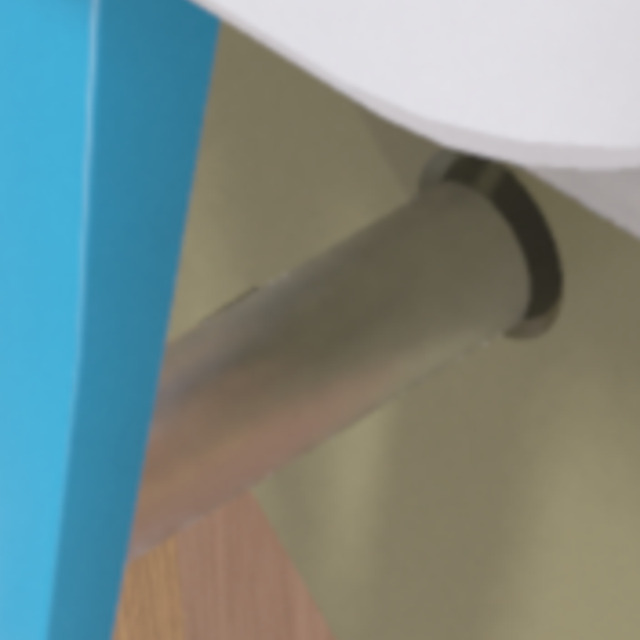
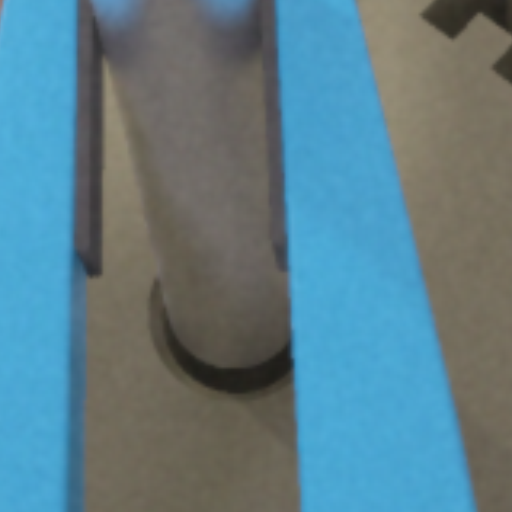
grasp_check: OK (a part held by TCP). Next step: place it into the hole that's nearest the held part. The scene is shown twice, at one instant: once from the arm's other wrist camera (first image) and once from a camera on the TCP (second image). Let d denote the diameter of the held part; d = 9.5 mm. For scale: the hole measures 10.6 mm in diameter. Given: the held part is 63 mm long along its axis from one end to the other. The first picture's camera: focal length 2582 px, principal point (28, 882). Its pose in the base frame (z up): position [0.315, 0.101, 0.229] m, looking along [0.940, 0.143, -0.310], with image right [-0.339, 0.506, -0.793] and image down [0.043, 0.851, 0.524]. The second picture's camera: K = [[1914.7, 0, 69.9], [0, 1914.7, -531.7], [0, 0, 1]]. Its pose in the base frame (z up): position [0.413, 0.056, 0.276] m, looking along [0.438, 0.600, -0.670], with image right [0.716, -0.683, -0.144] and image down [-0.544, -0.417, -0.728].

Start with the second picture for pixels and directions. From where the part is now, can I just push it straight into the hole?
Yes. It's lined up and straight, so slide it straight in.
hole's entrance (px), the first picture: (488, 244)
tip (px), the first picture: (473, 257)
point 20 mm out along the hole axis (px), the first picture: (229, 401)
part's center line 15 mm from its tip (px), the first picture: (278, 373)
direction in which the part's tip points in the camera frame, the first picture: [0.80, -0.52, 0.31]
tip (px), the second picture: (233, 299)
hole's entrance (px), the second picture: (235, 310)
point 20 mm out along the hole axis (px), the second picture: (208, 174)
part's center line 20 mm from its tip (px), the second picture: (207, 161)
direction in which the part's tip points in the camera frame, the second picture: [0.14, 0.73, 0.67]
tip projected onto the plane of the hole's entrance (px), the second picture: (235, 307)
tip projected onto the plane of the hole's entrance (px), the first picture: (488, 247)
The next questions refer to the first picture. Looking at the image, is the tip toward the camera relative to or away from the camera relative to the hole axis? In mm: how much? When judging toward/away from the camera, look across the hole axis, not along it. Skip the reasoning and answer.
away, 0.2 mm
